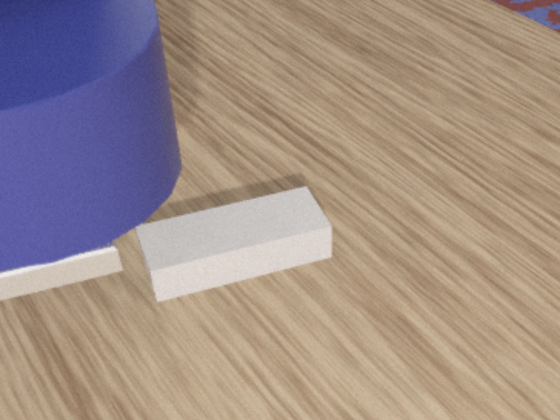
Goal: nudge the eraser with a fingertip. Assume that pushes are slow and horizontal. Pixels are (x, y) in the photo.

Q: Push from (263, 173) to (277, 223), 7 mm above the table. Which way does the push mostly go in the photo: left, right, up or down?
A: down

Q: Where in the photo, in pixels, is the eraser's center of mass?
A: (234, 241)

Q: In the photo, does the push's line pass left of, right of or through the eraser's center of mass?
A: Right of it

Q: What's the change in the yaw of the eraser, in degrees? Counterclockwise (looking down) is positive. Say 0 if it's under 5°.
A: -26
